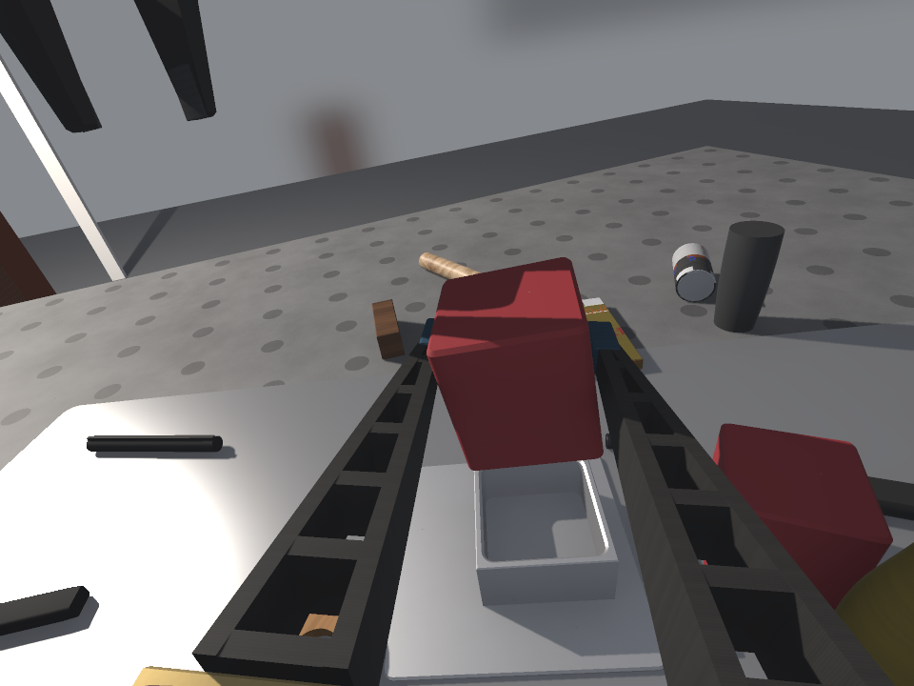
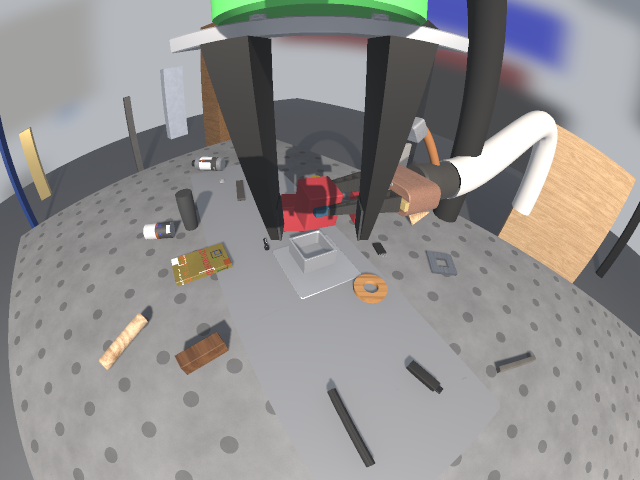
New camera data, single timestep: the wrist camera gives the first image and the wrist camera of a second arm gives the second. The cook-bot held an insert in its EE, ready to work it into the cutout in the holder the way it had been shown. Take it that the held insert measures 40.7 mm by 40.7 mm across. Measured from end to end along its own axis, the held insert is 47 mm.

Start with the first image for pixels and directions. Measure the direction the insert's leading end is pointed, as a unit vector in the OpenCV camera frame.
[0.26, 0.80, 0.55]
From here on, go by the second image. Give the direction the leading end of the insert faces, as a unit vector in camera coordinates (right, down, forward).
[-0.16, 0.69, 0.71]
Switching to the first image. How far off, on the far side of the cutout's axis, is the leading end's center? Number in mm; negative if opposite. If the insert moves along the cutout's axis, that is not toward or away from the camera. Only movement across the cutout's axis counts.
1
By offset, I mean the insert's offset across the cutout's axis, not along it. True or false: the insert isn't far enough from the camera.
False
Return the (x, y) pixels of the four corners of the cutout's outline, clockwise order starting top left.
(480,466), (581,458), (608,553), (484,560)
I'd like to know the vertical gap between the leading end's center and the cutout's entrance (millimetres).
44 mm
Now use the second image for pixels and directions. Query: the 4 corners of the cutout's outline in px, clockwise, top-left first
(291,238), (318,231), (334,249), (305,258)
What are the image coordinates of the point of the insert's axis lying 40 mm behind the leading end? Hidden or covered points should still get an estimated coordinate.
(319,191)
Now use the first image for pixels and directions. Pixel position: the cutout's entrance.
(537,504)
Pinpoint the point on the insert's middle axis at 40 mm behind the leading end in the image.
(508,319)
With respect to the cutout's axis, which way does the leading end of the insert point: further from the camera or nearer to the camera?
Further
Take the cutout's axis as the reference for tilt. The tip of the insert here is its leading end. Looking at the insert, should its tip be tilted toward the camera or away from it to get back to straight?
toward
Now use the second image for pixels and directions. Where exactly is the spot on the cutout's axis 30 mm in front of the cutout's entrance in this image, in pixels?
(314,226)
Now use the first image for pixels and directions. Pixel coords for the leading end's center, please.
(531,418)
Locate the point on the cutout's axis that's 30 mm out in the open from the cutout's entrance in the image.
(534,450)
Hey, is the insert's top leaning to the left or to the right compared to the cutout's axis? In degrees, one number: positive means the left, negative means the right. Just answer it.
7
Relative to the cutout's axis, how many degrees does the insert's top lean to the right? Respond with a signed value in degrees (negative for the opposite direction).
-7
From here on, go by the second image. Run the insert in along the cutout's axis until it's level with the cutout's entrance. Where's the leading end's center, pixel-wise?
(312,244)
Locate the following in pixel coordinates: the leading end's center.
(314,217)
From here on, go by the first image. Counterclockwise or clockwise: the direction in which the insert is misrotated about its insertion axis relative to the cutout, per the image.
clockwise
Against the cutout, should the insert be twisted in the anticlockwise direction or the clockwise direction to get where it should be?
anticlockwise
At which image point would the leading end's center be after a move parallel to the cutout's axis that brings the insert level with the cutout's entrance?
(535,502)
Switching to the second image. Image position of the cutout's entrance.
(312,244)
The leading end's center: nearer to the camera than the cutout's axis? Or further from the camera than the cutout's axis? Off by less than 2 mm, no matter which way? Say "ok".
ok
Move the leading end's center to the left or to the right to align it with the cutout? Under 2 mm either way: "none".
none
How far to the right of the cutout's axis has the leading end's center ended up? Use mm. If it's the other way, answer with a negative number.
-1
